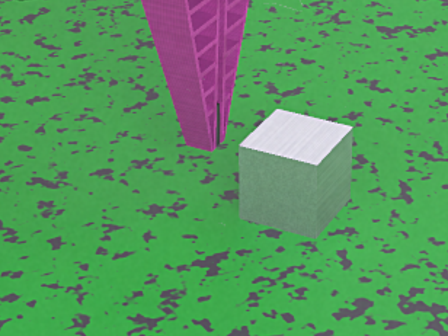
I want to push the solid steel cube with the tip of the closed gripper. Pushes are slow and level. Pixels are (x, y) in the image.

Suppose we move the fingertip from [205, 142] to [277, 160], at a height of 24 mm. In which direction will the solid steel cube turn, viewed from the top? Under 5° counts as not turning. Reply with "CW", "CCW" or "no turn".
no turn
